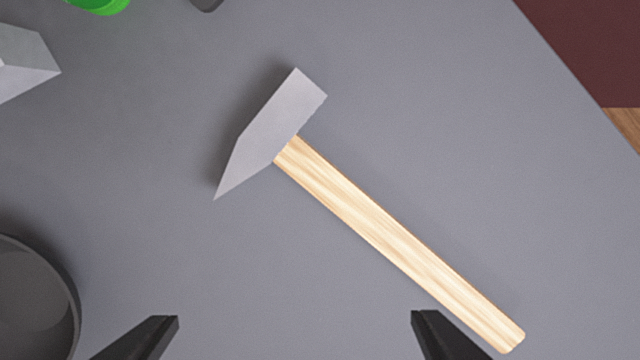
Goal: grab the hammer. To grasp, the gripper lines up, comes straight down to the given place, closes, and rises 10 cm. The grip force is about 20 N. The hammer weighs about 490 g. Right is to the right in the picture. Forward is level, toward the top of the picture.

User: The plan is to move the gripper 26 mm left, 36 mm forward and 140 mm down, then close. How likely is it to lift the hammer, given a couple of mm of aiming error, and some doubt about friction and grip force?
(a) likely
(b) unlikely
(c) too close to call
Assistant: c

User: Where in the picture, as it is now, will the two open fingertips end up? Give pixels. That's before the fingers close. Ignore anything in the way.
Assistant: [219, 148] and [322, 146]
